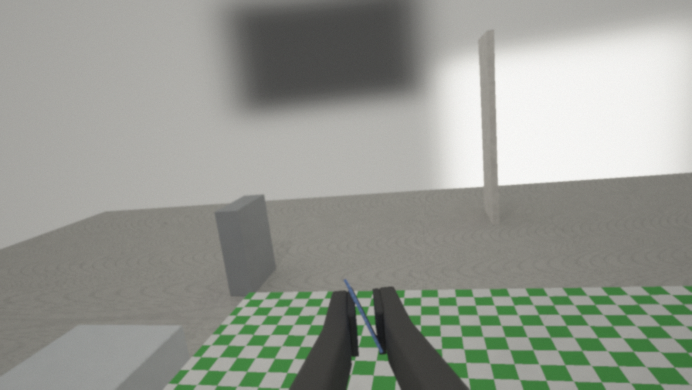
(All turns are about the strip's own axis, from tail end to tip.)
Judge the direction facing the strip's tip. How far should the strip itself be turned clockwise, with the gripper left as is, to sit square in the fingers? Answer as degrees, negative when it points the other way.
-23

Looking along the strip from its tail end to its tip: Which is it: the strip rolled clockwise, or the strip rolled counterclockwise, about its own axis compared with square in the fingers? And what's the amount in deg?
Counterclockwise, 23 degrees
